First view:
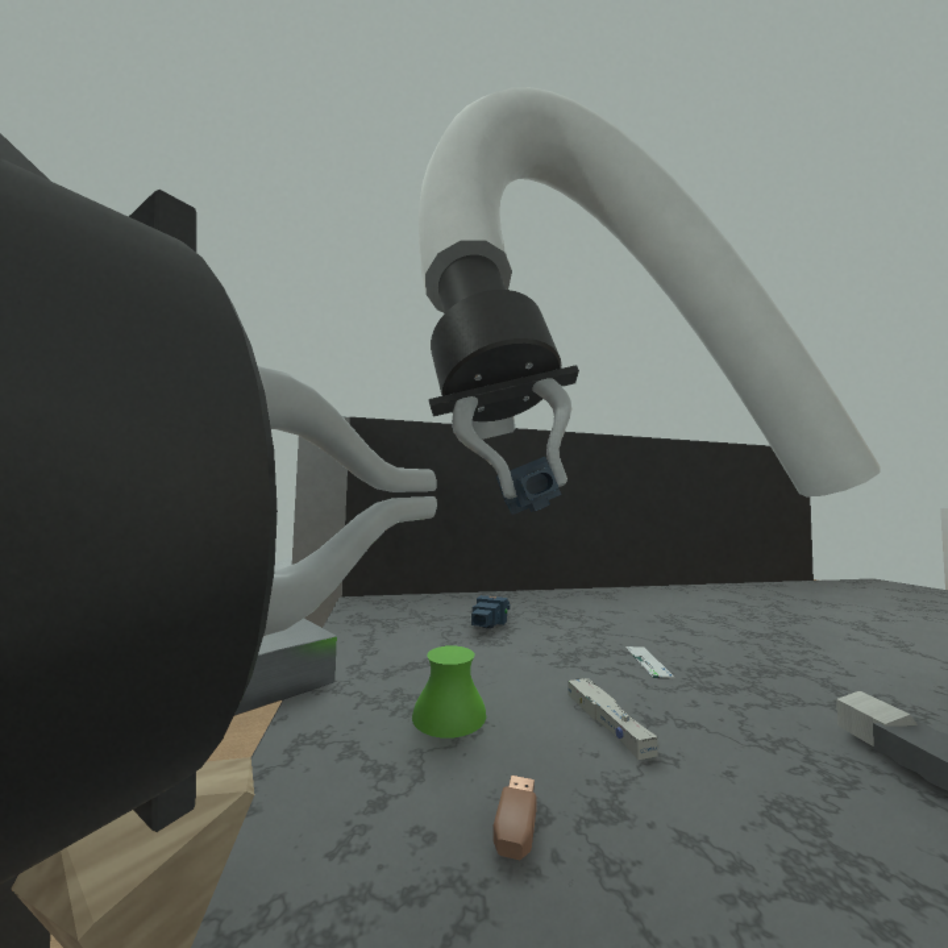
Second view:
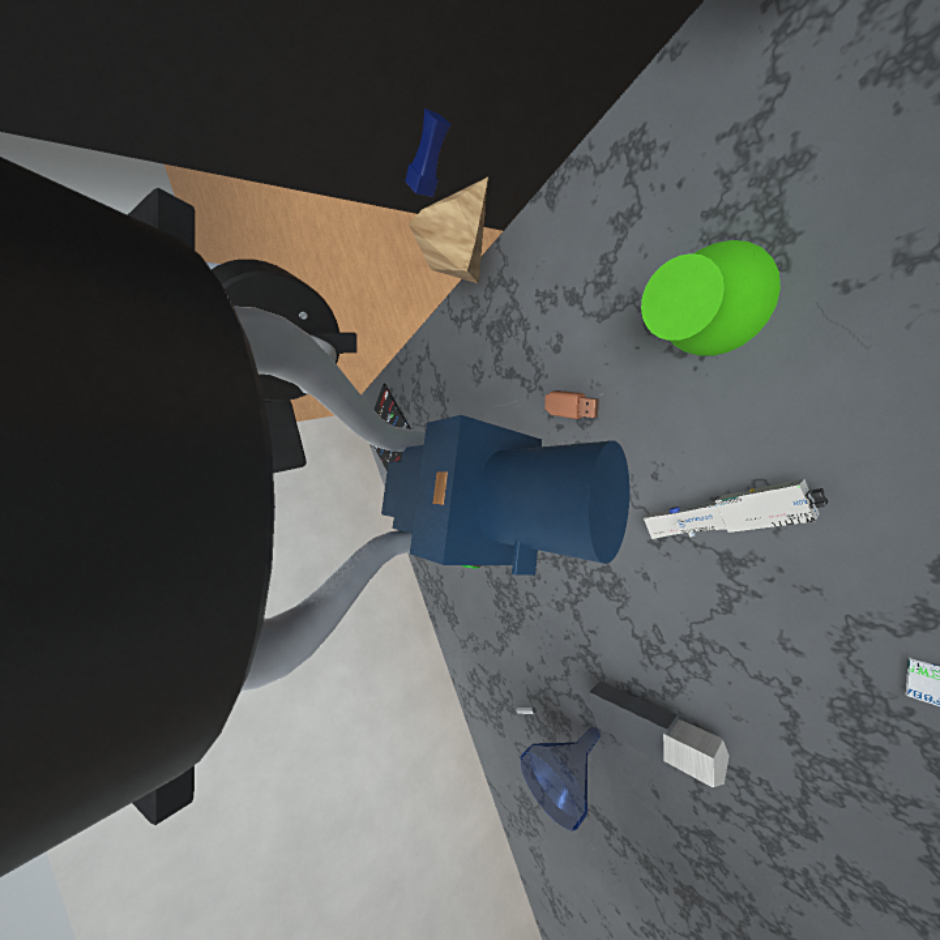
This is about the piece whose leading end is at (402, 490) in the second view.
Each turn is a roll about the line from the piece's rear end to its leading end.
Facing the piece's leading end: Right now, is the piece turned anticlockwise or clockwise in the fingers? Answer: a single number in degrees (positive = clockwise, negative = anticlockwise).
-9
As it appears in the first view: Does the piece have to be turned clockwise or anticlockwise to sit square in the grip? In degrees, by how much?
clockwise, 9°
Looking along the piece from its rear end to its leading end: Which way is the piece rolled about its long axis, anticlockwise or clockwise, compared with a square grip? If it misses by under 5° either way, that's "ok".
clockwise
